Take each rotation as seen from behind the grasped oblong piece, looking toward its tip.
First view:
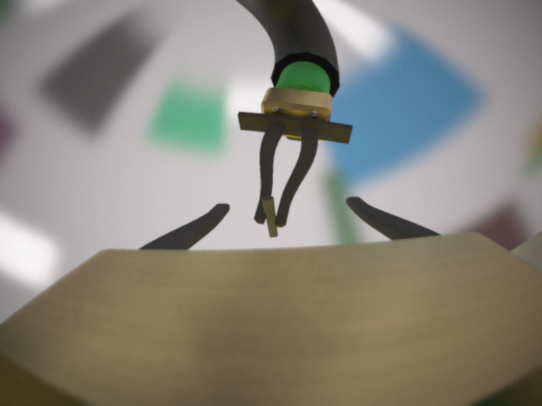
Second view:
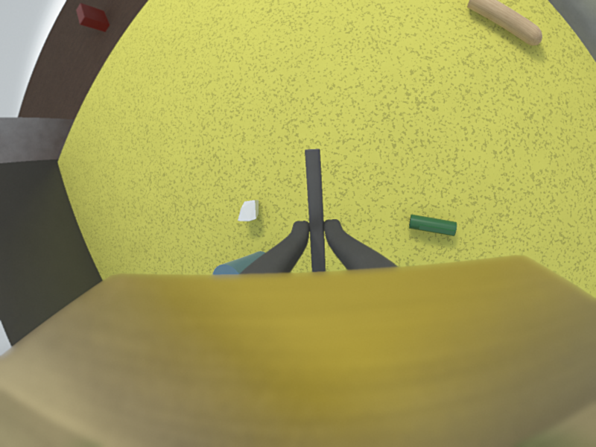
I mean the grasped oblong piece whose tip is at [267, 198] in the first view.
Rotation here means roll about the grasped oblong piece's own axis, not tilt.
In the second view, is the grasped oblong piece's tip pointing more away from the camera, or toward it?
Away
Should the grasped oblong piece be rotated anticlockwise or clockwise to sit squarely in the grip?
Anticlockwise
